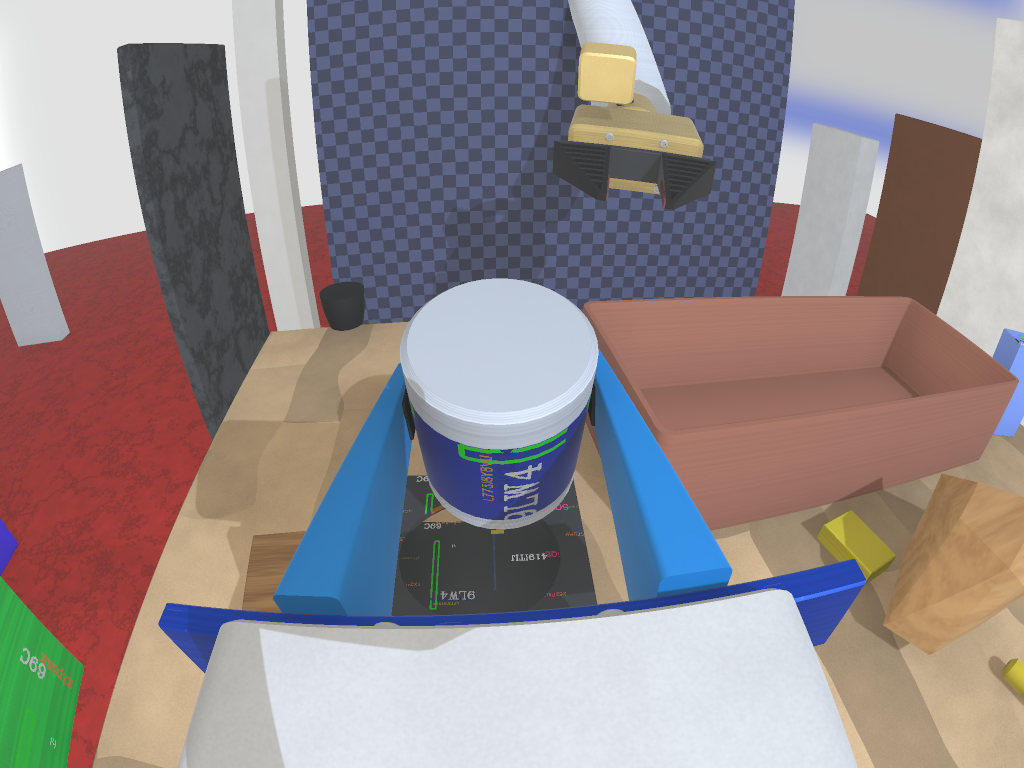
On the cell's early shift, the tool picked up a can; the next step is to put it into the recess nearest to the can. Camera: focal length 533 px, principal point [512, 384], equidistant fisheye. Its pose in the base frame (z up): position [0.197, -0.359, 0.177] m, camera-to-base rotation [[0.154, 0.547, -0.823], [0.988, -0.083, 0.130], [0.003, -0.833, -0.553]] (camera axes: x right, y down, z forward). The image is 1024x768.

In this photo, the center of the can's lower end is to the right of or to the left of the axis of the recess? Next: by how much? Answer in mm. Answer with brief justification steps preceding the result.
Leading end at [500, 464], recess at [479, 554]
Gap along the axis ≈ 26.4 mm
Pushed straight in, it lands at [501, 517]
Its miss has a component of 23.4 px to the right
Scale that way ≈ 2.84 px/mm
Offset = 23.4 / 2.84 = 8.2 mm
=> 8.2 mm right

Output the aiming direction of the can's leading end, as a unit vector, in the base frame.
[-0.29, 0.04, -0.96]

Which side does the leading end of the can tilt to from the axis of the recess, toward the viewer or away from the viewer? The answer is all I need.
Away

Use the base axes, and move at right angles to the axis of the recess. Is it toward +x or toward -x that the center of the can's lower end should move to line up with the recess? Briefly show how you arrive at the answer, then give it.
Move to the right ≈ -8.2 mm, along [0.10, 1.00, 0.00]
Move away from the viewer ≈ -16.7 mm, along [-1.00, 0.10, 0.00]
x: -8.2 × 0.1 + -16.7 × -1.0 = 15.9 mm
=> +x

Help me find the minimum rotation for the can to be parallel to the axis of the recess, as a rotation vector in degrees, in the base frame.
[-2, -17, 0]

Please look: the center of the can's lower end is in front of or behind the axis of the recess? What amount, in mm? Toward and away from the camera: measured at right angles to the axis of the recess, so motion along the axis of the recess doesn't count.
16.7 mm behind

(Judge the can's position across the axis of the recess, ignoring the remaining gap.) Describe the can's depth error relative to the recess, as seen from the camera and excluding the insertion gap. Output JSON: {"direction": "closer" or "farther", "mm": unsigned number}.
{"direction": "farther", "mm": 16.7}
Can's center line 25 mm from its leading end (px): [499, 421]
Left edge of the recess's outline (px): [399, 555]
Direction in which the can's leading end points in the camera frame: [-0.01, 0.63, 0.77]
